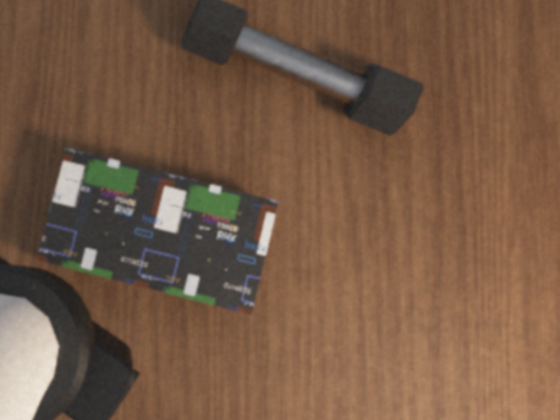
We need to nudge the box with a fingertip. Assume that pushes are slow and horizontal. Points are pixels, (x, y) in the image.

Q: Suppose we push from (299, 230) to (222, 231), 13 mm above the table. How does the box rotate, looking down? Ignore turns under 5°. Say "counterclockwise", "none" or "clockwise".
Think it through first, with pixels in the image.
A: In the image, it goes mostly left.
The center of mass is at (156, 232).
The push's line passes through the center of mass.
Pushing left, through the center of mass, slides it with almost no turn.
Answer: none
